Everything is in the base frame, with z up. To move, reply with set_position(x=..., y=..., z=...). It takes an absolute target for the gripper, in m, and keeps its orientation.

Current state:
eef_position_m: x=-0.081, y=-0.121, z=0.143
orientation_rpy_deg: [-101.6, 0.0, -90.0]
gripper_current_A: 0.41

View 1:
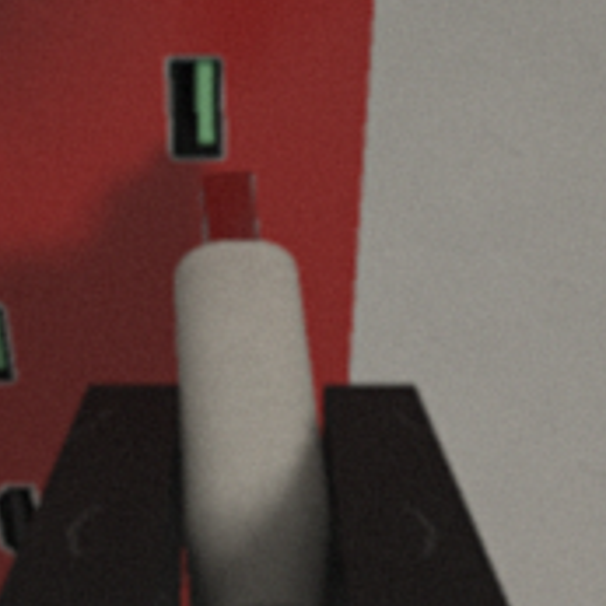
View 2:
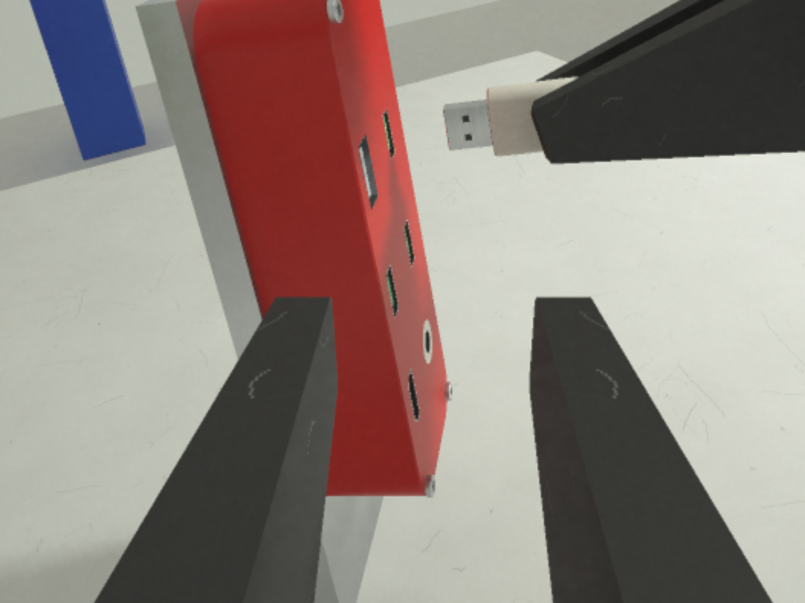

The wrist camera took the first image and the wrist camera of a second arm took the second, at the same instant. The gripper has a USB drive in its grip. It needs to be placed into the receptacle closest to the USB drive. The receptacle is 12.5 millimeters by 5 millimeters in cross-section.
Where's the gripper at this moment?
x=-0.081, y=-0.121, z=0.143
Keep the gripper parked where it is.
set_position(x=-0.081, y=-0.121, z=0.143)
